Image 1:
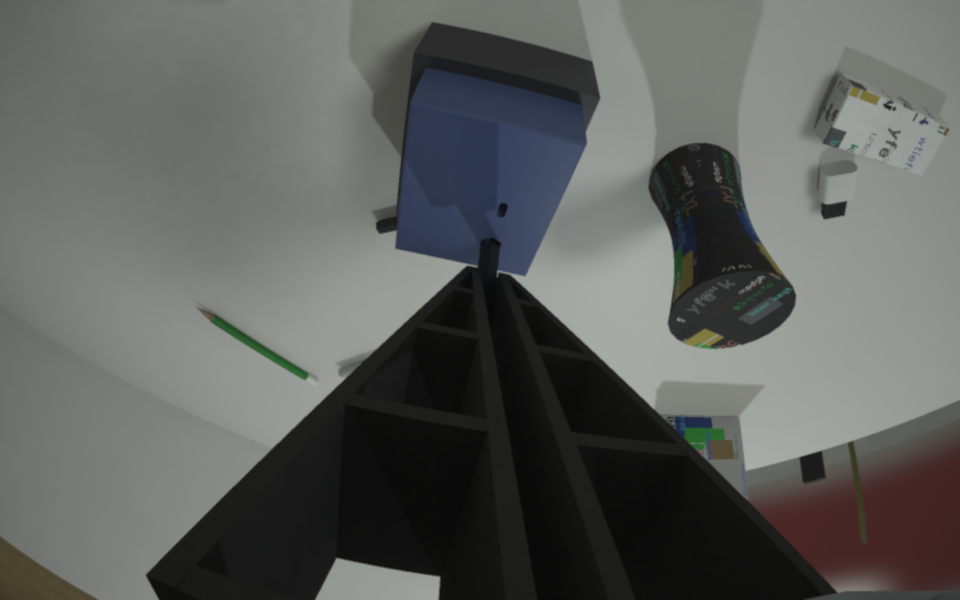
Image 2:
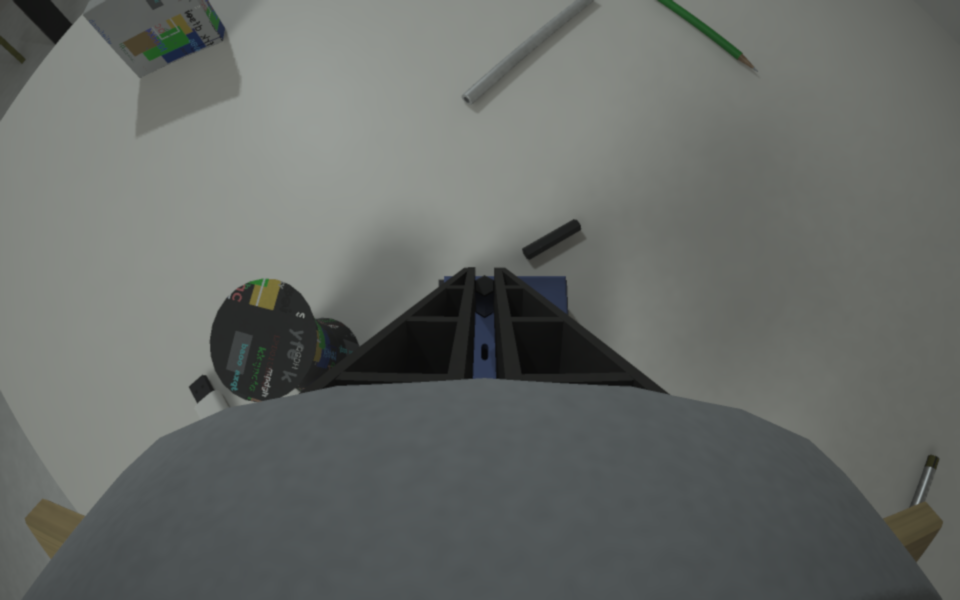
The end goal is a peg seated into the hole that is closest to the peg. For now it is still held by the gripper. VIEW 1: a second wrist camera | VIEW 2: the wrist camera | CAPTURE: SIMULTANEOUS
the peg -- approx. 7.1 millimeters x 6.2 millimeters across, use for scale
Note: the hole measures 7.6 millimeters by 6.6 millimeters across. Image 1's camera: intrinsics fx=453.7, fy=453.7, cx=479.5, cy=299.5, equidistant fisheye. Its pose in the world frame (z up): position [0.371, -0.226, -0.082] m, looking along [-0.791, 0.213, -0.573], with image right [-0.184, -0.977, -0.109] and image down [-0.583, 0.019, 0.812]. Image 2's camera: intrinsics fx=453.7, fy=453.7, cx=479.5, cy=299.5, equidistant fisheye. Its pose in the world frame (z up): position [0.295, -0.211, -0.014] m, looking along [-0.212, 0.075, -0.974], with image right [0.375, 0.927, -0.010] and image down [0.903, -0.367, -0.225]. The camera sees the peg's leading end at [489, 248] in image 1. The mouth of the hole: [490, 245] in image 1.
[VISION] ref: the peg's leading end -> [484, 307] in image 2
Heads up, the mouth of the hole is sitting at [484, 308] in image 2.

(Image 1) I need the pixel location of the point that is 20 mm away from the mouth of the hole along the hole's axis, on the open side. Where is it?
[484, 293]

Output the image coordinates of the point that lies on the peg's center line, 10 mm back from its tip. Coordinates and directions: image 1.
[487, 271]

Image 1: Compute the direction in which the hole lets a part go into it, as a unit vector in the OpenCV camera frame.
[0.11, -0.81, 0.57]

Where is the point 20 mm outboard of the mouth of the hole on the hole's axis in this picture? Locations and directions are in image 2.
[484, 296]

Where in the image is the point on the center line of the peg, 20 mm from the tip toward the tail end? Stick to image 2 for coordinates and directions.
[484, 295]

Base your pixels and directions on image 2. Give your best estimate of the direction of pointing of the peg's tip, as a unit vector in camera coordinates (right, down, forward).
[0.01, 0.22, 0.98]

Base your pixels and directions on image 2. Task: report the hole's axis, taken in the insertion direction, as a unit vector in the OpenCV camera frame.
[0.01, 0.22, 0.97]

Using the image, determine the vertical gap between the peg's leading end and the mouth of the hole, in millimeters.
1

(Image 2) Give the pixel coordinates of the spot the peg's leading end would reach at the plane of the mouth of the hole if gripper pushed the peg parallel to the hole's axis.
[484, 308]

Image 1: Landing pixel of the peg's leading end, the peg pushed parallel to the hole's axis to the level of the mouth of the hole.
[490, 245]
